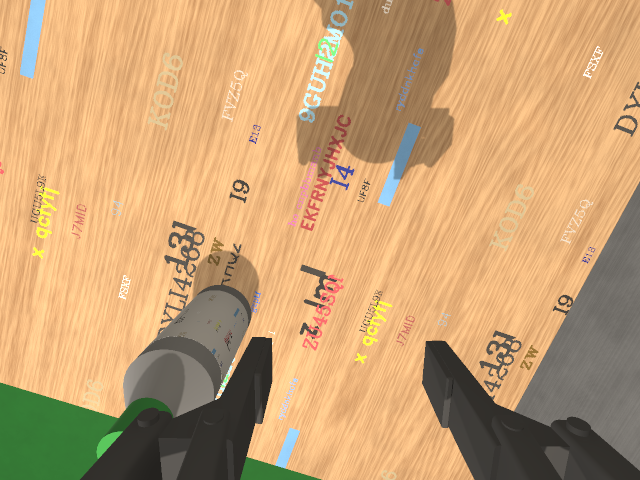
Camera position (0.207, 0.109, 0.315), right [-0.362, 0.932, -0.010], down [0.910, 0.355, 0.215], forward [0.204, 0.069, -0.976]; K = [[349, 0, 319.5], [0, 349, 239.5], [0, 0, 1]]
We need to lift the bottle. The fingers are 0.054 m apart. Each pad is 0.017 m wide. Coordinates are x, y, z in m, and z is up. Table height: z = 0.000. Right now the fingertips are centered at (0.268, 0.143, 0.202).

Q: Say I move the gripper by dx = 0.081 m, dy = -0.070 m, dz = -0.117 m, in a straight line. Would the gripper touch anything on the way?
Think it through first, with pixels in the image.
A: Path of the gripper's tip: (347, 360) to (204, 332)
Height above the table: 0.202 m to 0.086 m
After 0.118 m, a finger hits the bottle at (170, 350).
Answer: Yes.

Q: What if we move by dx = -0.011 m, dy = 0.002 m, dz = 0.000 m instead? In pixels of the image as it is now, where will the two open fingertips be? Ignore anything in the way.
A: (288, 333) and (442, 336)

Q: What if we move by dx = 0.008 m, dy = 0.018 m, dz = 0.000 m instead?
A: (312, 393) and (460, 396)

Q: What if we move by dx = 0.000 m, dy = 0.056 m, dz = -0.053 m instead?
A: (389, 339) and (494, 341)

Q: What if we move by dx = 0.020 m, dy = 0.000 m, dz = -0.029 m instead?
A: (266, 361) and (386, 364)

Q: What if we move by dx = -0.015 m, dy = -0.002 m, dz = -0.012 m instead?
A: (285, 308) and (427, 310)

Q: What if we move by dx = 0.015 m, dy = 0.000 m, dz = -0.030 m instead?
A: (270, 351) and (390, 353)

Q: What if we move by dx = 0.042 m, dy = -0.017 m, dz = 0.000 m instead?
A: (193, 436) and (335, 440)

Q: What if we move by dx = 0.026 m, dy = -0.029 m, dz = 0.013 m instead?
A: (157, 418) and (320, 422)
